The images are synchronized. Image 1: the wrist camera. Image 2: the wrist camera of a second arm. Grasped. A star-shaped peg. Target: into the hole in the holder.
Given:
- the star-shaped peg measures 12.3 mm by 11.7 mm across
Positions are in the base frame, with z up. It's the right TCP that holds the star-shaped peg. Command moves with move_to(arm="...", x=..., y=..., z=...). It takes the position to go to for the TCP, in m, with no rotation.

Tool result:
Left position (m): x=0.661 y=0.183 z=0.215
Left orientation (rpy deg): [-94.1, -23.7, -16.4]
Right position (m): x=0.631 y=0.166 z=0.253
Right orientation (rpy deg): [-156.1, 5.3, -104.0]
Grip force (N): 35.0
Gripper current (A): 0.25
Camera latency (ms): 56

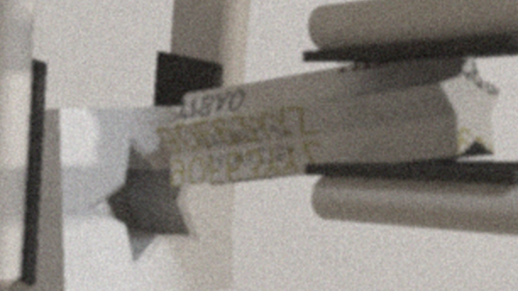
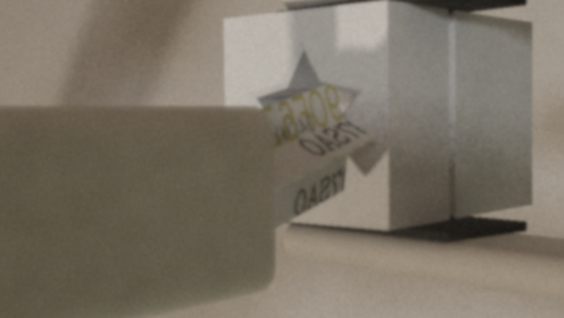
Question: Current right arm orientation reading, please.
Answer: [-156.1, 5.3, -104.0]

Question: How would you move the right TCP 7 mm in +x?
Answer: move_to(arm="right", x=0.638, y=0.166, z=0.253)
